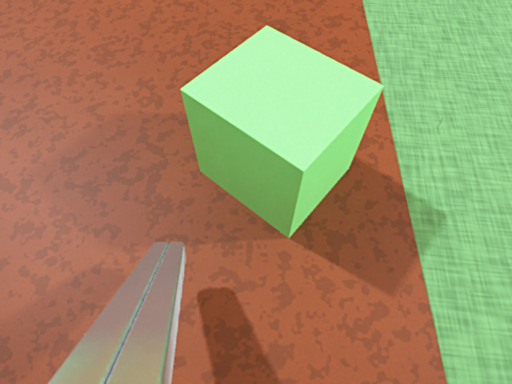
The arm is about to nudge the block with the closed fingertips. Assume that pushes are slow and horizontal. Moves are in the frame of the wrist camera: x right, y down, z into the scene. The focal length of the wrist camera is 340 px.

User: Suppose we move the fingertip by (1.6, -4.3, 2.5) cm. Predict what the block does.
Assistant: It slides, and turns clockwise by about 30° (seen from above).

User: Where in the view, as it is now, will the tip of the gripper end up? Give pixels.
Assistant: (226, 128)

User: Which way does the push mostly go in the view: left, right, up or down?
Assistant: up

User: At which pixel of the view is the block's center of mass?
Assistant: (278, 135)

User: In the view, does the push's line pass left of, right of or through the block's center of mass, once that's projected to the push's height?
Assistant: Left of it

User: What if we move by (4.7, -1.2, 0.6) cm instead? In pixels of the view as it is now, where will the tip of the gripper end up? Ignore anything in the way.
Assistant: (317, 209)

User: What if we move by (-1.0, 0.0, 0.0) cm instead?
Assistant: (140, 248)

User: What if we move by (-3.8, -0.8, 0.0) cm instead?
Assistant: (50, 224)

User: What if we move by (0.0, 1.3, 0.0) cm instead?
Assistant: (170, 288)
